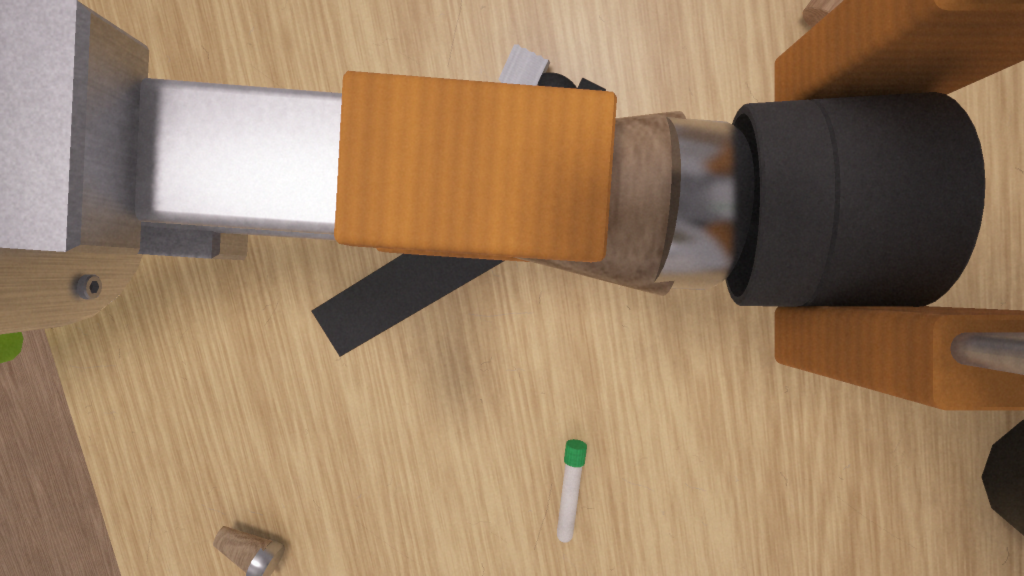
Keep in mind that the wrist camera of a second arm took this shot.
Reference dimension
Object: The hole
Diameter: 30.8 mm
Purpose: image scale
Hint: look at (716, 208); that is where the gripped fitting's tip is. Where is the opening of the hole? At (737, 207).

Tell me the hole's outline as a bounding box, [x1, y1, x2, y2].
[721, 114, 759, 296]
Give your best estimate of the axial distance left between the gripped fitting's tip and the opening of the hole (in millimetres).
3.4
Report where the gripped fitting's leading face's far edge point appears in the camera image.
(689, 207)
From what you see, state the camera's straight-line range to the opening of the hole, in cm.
10.3 cm
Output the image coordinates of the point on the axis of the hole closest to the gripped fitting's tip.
(716, 207)
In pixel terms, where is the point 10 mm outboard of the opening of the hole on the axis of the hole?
(676, 209)
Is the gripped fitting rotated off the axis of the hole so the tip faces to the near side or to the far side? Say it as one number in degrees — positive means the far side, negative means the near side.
13
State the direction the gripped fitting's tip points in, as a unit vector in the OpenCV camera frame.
[1.00, 0.06, 0.04]
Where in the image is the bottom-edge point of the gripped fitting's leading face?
(707, 285)
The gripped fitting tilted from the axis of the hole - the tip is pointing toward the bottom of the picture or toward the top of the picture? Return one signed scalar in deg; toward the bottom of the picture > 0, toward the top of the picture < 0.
5
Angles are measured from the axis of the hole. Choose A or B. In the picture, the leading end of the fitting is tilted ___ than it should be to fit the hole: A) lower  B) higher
A
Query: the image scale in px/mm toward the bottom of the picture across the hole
5.9
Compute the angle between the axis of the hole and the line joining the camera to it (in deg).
79
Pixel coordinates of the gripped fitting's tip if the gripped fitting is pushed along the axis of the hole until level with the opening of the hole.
(737, 207)
